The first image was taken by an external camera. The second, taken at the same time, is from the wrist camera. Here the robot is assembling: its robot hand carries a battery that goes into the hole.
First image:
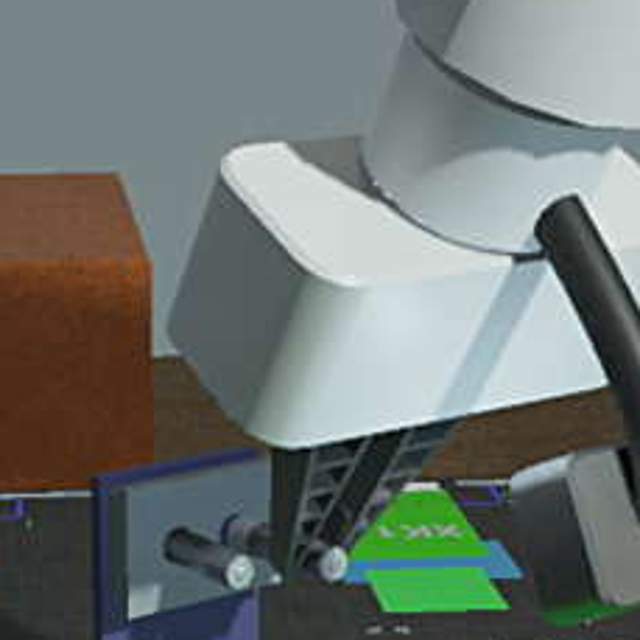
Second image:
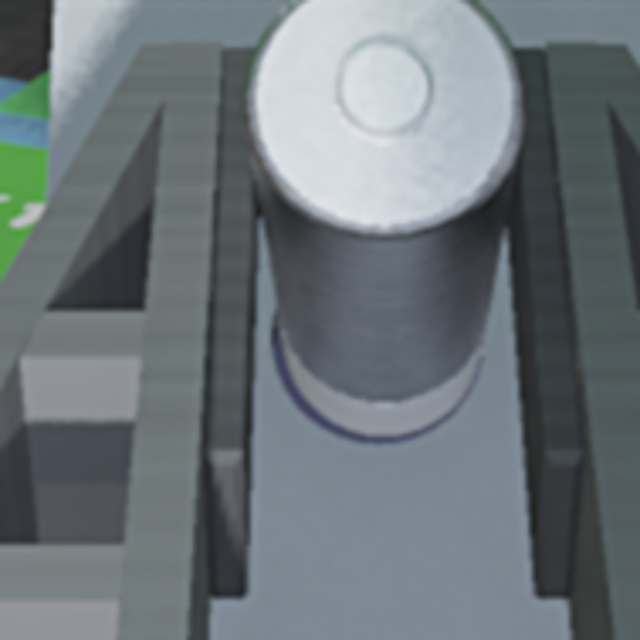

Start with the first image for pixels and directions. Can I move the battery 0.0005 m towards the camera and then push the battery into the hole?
No. That move goes the wrong way. Swing the battery's back end 2.5° down in the image, pivoting on its leading end. Shift the battery 0.0005 m away from the camera. Then push it straight in.
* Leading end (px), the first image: (239, 533)
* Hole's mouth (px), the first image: (234, 532)
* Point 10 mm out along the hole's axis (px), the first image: (254, 540)
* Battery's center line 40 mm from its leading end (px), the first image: (325, 561)
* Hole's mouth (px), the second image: (377, 336)
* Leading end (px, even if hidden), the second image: (383, 335)
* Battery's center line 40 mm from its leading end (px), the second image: (384, 127)
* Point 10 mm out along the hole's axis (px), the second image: (380, 288)
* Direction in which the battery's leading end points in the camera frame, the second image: [0.02, 0.40, 0.92]
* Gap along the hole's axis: 0.0031 m
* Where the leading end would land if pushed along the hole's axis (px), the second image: (382, 349)
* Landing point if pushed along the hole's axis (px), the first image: (233, 530)
